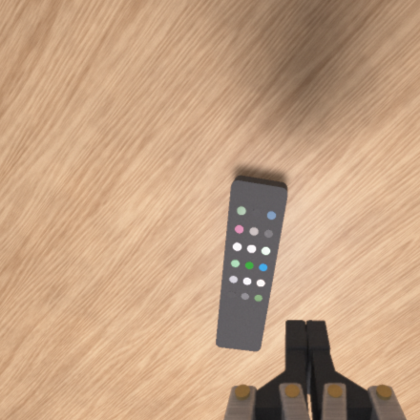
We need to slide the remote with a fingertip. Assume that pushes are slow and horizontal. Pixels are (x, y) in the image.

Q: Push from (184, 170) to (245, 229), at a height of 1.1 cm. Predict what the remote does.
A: It slides, and turns clockwise by about 15° (seen from above).
